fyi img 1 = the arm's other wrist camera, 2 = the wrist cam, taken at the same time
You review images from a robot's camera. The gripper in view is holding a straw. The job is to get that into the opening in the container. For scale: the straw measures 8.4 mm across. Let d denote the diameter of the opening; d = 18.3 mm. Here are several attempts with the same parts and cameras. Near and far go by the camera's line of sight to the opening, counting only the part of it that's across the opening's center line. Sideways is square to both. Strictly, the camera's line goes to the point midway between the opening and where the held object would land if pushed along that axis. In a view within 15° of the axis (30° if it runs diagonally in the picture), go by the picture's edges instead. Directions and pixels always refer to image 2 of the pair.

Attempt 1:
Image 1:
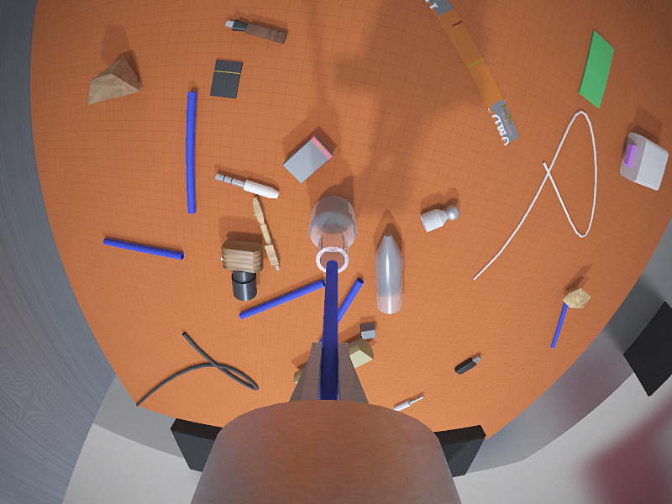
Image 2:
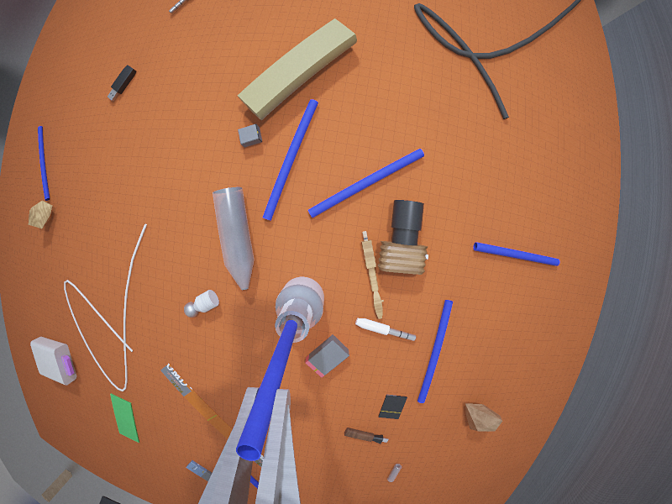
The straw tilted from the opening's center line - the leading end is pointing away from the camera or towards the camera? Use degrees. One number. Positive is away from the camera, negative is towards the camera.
0
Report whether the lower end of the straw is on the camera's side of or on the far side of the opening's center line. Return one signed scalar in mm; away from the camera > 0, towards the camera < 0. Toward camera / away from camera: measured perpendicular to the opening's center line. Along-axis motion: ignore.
-2.0
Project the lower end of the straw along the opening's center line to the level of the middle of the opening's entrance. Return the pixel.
(291, 324)
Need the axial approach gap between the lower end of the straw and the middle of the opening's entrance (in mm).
2.5 mm

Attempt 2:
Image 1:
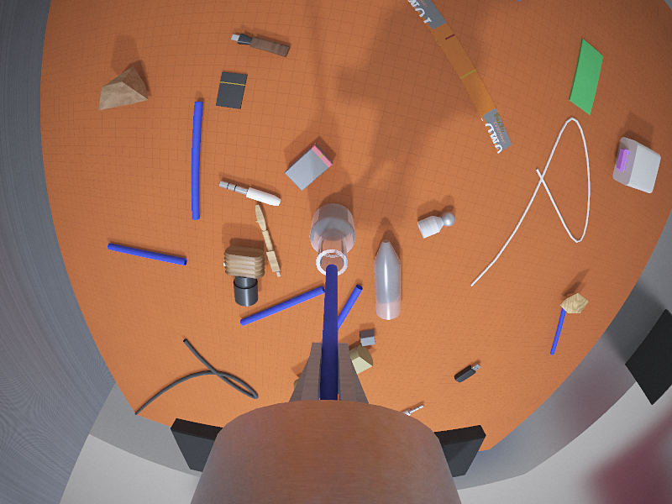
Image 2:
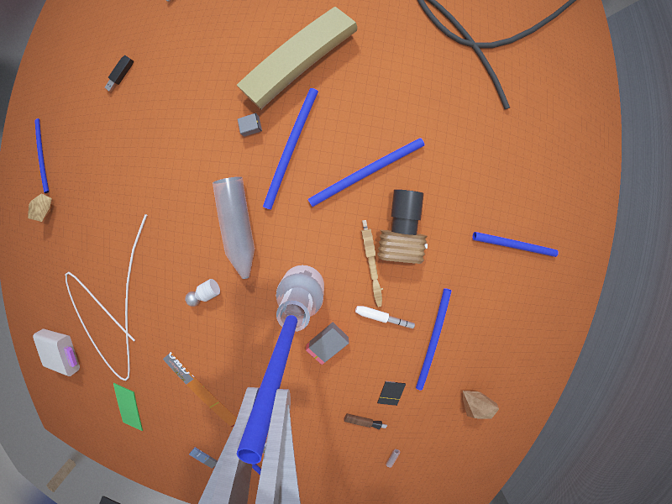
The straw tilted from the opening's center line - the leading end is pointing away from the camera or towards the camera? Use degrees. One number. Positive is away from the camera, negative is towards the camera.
0
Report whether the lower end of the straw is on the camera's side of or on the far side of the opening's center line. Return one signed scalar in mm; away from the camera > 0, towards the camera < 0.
0.0
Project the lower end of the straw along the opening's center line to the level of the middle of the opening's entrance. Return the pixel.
(292, 316)
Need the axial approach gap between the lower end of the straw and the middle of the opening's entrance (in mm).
8.0 mm
